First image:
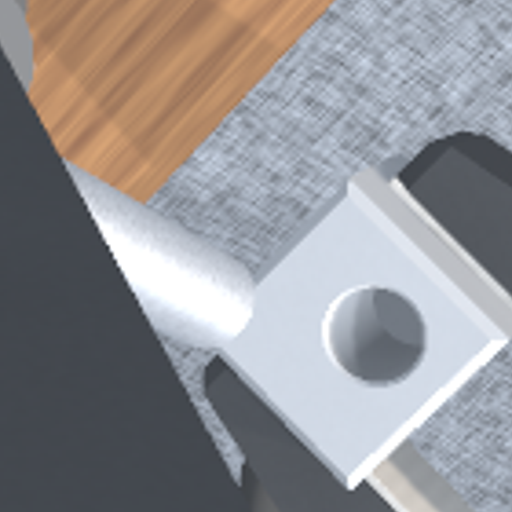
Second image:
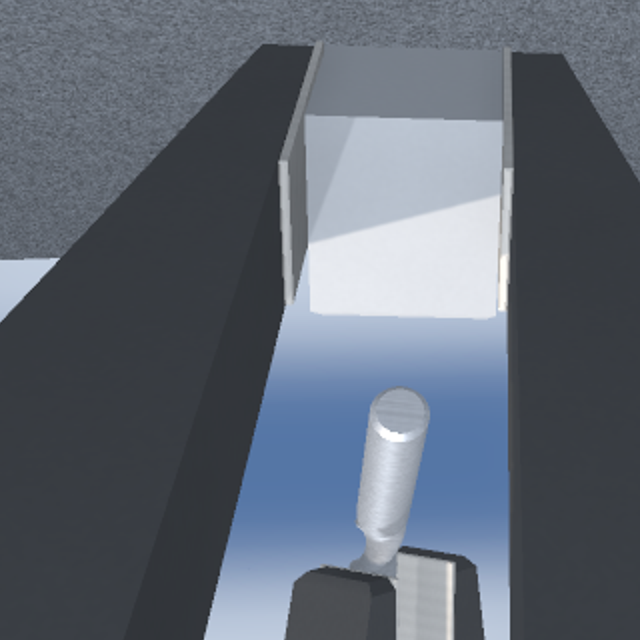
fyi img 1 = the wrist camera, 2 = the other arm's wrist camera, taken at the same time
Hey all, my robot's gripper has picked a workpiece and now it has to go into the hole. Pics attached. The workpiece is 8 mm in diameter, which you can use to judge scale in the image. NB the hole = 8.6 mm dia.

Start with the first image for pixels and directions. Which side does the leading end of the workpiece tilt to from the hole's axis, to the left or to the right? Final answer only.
right
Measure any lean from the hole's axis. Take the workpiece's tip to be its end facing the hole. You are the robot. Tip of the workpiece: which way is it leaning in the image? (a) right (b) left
a
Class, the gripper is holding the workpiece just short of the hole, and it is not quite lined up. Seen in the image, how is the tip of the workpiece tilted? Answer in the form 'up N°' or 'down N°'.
down 23°
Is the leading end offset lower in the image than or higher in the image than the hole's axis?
higher
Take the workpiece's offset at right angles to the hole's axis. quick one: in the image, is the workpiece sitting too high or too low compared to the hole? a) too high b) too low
a
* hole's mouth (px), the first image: (374, 335)
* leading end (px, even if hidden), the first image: (216, 303)
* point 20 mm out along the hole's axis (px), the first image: (323, 376)
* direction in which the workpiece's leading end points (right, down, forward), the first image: [0.58, 0.32, 0.75]
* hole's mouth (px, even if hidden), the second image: (391, 281)
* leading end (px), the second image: (400, 411)
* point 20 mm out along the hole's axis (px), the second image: (391, 421)
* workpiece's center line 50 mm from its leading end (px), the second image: (376, 547)
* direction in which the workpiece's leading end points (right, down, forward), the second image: [0.15, -0.59, -0.79]
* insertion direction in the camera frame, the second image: [0.04, -0.91, -0.42]
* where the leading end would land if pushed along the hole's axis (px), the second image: (401, 240)
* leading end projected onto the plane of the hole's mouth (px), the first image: (292, 260)
